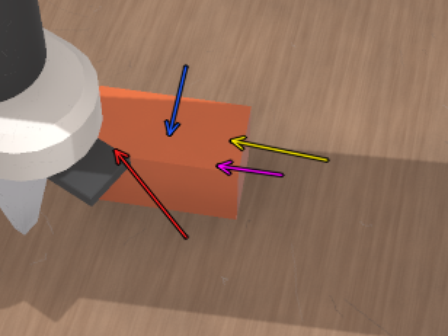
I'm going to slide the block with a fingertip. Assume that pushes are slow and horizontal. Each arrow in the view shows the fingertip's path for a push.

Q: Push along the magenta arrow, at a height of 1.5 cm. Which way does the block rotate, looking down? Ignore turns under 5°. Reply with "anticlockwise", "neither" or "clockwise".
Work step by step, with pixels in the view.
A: The push goes from (281, 175) to (218, 166).
In the view, it goes mostly left.
The center of mass is at (168, 152). Projected to the push's height, it's at (168, 158).
The push's line passes through the center of mass.
Pushing left, through the center of mass, slides it with almost no turn.
Answer: neither
